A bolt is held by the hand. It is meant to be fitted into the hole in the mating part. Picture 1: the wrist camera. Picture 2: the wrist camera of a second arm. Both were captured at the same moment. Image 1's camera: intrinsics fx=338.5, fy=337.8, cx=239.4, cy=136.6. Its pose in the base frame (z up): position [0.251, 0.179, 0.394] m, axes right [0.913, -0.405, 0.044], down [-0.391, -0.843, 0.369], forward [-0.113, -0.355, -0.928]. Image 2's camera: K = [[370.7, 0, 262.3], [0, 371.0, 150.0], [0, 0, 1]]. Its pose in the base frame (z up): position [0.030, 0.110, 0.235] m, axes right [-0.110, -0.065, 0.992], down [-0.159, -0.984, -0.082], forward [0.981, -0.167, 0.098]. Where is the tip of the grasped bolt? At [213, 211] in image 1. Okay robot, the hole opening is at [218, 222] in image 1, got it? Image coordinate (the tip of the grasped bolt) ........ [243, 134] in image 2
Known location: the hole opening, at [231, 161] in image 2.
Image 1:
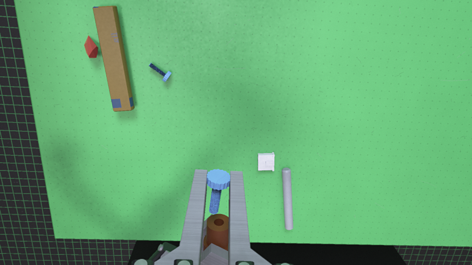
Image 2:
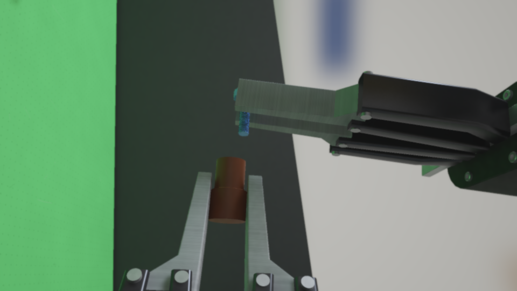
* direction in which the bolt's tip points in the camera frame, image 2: [-0.04, 0.92, -0.39]

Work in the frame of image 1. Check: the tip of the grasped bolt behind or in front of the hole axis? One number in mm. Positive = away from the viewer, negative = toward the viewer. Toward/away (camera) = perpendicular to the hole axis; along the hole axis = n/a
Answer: -5.0
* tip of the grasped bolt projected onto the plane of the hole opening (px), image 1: [212, 228]
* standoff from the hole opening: 12.7 mm

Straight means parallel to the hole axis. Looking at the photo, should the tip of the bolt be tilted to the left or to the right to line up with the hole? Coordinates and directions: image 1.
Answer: To the right.
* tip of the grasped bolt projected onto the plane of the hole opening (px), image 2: [241, 159]
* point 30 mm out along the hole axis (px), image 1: [221, 178]
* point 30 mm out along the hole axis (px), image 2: [235, 103]
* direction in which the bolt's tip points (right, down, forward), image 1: [-0.15, 0.85, 0.50]
